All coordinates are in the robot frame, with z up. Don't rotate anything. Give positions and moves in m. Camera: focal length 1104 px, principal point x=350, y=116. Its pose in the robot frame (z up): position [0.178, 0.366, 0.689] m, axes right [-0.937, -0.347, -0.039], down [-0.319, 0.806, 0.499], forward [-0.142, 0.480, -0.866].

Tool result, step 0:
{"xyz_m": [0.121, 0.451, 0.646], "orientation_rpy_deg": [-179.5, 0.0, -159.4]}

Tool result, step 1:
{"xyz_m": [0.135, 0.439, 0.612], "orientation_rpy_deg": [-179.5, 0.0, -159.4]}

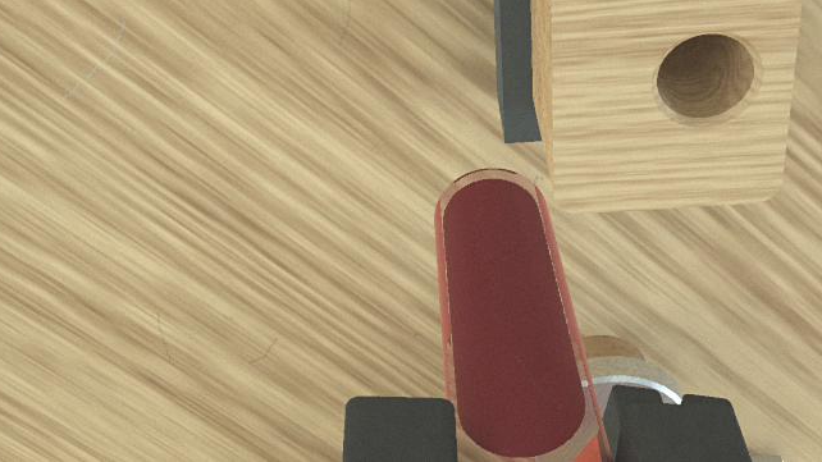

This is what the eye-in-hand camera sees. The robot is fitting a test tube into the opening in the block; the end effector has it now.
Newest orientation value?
[-179.5, 0.0, -159.4]
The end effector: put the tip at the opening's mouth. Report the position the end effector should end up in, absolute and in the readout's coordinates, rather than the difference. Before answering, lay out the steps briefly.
Now at [0.135, 0.439, 0.612]
Move by [-0.037, -0.013, -0.042]
x: 0.135 - 0.037 = 0.098
y: 0.439 - 0.013 = 0.426
z: 0.612 - 0.042 = 0.570
Answer: [0.098, 0.426, 0.570]
